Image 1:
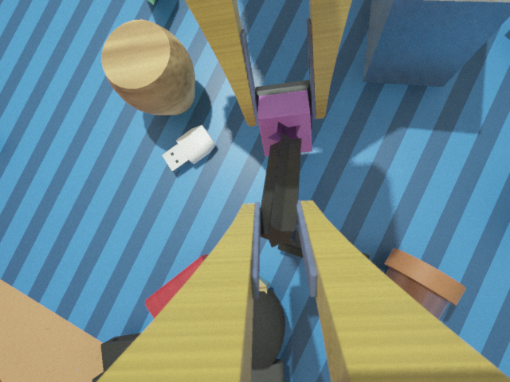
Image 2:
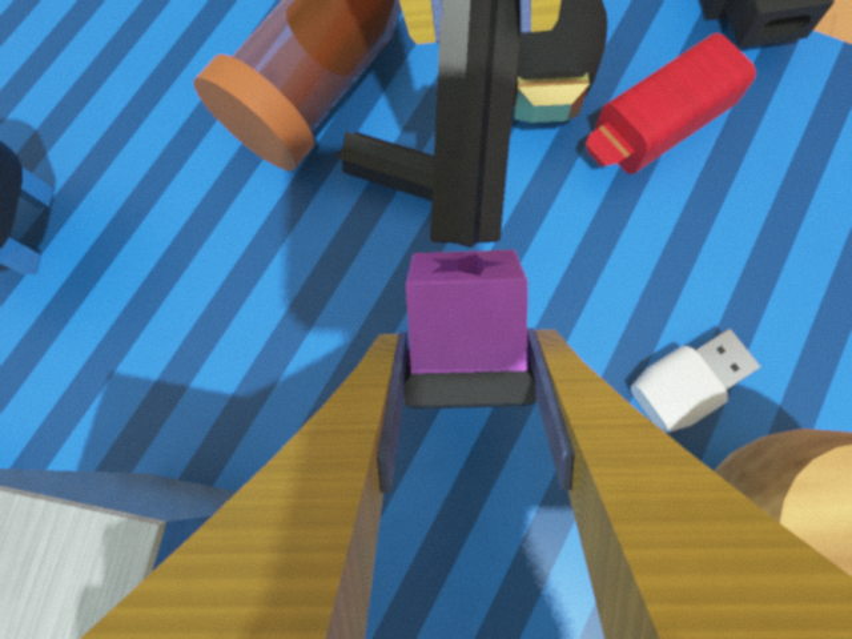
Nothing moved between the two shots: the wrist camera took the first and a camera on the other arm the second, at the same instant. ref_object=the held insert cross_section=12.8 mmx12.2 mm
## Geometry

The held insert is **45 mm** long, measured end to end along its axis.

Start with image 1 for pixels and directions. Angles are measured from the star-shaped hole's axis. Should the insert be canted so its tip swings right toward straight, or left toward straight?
Left
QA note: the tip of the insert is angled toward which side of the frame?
Right
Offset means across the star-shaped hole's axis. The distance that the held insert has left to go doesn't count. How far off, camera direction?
1 mm too far from the camera.
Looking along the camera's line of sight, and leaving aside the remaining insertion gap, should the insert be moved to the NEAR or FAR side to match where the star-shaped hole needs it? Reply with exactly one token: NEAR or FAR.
NEAR
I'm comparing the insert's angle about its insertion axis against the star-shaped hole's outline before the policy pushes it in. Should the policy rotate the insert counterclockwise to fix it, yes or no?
Yes.
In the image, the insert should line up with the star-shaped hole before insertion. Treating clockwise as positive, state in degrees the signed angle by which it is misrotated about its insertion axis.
+5.5°
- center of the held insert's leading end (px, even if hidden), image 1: [287, 145]
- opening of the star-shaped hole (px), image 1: [286, 135]
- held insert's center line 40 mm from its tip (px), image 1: [279, 224]
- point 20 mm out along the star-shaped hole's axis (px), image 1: [287, 169]
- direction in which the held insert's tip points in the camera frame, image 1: [0.13, -0.71, 0.69]
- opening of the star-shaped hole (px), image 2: [465, 264]
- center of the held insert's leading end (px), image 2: [462, 239]
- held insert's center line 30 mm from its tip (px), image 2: [475, 55]
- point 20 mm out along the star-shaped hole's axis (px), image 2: [462, 148]
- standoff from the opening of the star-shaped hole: 0.4 cm
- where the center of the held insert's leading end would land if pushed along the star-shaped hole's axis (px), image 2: [463, 262]
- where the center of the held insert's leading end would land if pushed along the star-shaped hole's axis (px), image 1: [287, 138]
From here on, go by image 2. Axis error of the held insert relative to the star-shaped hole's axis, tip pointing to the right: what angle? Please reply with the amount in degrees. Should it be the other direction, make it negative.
-5.3
